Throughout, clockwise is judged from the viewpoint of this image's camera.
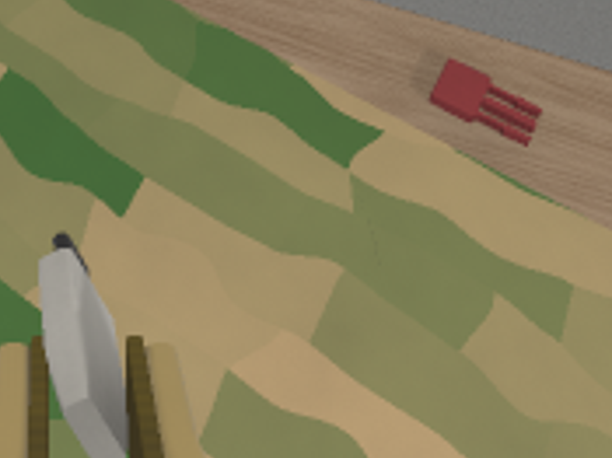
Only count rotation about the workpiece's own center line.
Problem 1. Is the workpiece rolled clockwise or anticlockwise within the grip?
Anticlockwise

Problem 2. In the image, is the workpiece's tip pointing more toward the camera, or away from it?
Away
